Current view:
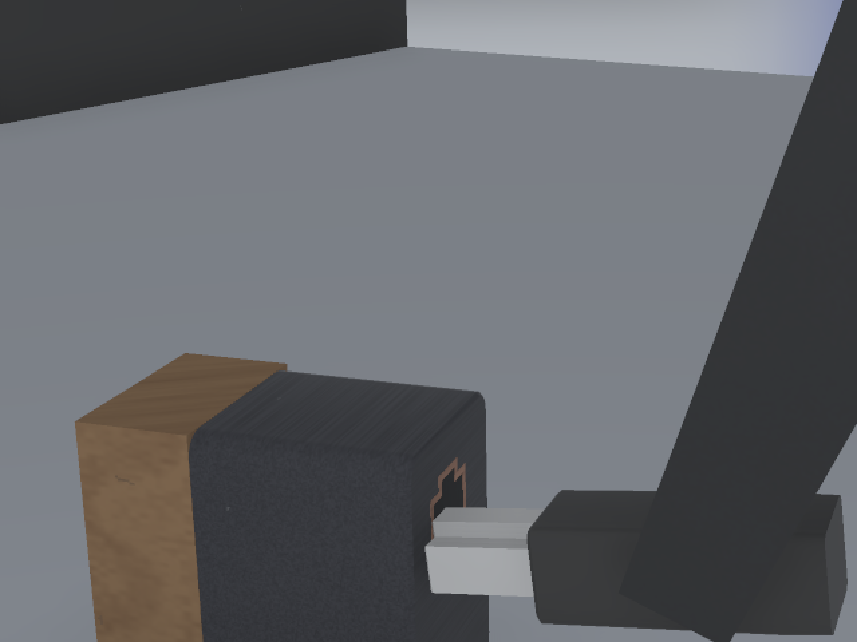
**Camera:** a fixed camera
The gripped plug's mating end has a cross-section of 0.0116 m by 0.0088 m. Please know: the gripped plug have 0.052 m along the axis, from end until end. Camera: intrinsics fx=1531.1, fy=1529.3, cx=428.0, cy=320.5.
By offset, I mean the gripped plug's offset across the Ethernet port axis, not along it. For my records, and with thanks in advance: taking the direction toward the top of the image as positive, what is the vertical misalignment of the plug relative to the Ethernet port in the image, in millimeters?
-5.7 mm
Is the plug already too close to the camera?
Yes
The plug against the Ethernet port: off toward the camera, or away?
toward the camera
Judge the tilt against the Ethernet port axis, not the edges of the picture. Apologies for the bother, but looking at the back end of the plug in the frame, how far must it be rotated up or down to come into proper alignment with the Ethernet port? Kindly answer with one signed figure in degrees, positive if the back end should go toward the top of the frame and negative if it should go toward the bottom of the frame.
-6°
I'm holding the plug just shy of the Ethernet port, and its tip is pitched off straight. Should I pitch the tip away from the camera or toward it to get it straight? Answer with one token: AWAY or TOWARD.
TOWARD
